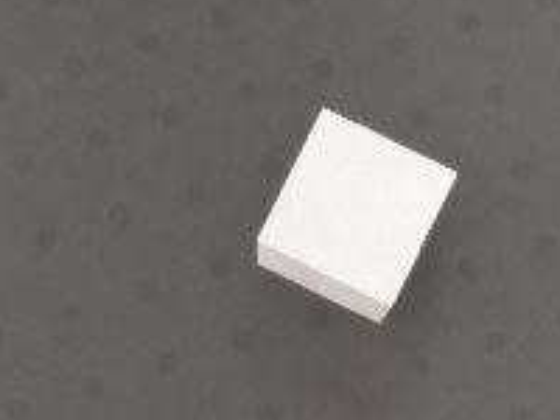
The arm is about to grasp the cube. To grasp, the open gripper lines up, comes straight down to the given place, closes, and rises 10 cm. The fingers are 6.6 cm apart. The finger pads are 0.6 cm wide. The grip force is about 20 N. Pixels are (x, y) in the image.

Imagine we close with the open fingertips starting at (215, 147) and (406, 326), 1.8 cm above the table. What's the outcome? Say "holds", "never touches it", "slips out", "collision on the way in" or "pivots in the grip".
holds
